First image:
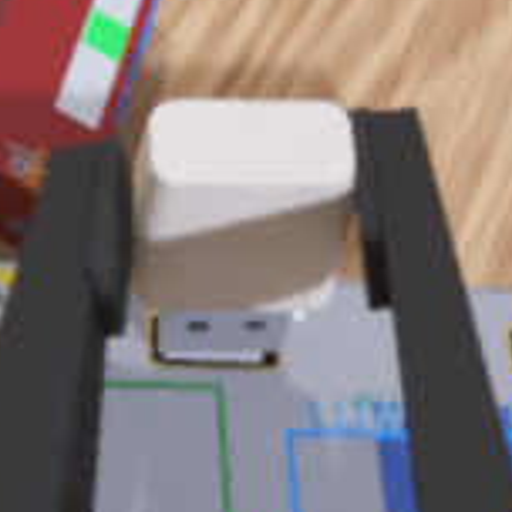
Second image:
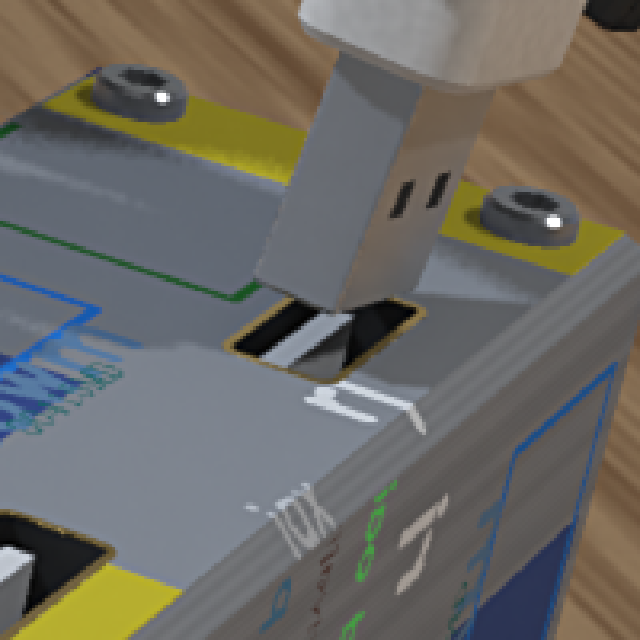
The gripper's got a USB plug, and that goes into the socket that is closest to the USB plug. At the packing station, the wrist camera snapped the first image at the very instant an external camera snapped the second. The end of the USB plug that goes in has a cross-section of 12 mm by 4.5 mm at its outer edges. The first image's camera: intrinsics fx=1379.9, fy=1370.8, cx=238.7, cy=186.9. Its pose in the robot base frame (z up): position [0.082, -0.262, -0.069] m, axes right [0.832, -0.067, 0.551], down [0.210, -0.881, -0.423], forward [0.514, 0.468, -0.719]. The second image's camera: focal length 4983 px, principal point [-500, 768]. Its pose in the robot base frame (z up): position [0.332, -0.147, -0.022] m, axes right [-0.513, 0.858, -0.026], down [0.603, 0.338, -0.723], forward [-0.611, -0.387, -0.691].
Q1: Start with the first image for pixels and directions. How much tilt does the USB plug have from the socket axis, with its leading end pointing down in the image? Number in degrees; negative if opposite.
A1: 5
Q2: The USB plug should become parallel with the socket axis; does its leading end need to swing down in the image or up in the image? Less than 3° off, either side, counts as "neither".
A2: Up
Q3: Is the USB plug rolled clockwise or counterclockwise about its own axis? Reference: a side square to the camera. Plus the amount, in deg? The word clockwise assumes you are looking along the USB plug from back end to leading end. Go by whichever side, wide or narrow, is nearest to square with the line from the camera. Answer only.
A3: 11° counterclockwise
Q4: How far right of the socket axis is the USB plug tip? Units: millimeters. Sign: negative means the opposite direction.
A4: 0.0
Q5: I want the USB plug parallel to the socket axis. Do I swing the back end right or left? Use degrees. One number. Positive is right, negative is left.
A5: 10
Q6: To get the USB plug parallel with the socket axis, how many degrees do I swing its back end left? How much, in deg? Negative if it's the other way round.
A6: -10
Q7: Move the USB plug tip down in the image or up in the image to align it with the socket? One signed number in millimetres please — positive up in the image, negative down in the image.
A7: 0.1
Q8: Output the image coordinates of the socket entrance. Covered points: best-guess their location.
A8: [215, 340]
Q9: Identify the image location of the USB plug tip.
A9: [220, 332]
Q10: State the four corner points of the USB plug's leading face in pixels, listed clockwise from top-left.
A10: [157, 313], [280, 311], [284, 353], [158, 354]
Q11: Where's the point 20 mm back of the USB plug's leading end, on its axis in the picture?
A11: [238, 222]
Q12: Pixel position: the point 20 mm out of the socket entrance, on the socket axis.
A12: [272, 253]
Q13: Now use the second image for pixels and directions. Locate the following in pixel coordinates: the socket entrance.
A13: [325, 329]
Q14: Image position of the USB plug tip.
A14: [334, 286]
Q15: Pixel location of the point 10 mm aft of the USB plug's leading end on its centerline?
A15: [411, 92]
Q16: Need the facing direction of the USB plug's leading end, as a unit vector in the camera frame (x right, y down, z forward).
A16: [-0.30, 0.88, 0.36]
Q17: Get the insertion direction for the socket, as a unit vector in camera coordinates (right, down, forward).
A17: [-0.14, 0.88, 0.46]
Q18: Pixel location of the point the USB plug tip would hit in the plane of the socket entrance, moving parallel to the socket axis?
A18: [324, 328]
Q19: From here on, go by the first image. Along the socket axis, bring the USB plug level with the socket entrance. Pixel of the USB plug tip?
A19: [215, 341]
